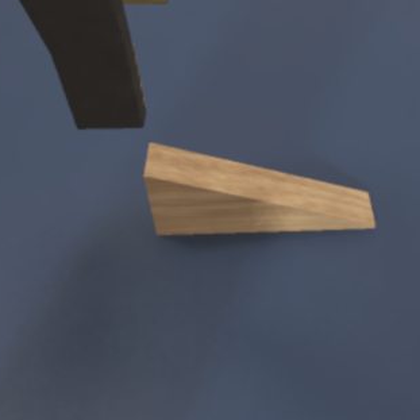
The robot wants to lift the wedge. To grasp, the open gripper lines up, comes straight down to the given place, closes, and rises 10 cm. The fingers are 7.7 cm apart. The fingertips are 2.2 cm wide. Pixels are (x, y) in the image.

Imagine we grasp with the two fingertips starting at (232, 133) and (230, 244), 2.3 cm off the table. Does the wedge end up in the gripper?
Yes.
